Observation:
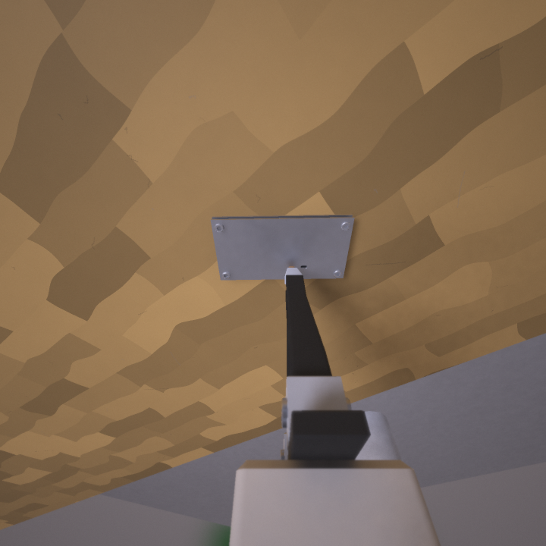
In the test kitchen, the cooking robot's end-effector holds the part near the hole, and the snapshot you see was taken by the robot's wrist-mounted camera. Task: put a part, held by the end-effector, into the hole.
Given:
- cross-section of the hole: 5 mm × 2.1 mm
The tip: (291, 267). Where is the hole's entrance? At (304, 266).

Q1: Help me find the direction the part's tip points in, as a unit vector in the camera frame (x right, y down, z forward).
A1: [-0.03, -0.50, 0.87]

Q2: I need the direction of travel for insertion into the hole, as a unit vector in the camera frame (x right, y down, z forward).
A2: [-0.01, -0.58, 0.82]

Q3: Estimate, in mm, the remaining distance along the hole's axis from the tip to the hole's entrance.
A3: 0.3 mm

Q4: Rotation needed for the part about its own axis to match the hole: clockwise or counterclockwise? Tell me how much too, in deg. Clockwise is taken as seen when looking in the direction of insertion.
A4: Can't tell exactly from this view: probably between 27° clockwise and 20° counterclockwise. A closer look or another angle would help.

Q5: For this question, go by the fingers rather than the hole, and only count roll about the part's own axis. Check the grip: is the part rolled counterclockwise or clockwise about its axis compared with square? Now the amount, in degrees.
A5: Hard to tell from this view: probably between 37° clockwise and 10° counterclockwise. A closer look or another angle would help.
